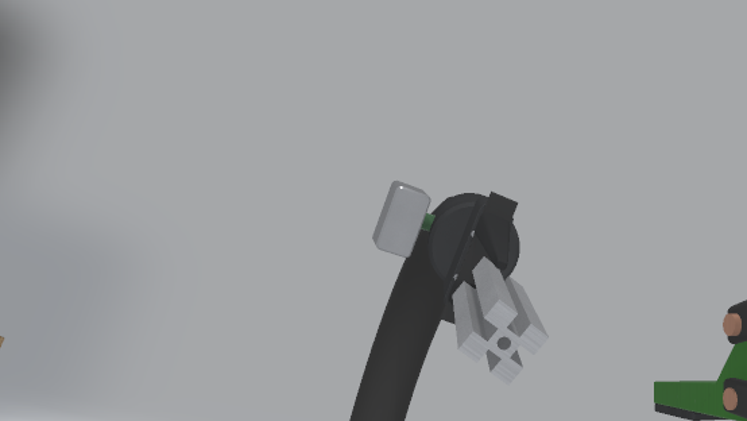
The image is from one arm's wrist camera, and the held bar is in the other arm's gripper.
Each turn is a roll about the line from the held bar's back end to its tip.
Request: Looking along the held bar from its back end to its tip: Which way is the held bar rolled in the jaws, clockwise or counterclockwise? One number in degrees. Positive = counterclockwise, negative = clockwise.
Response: 17
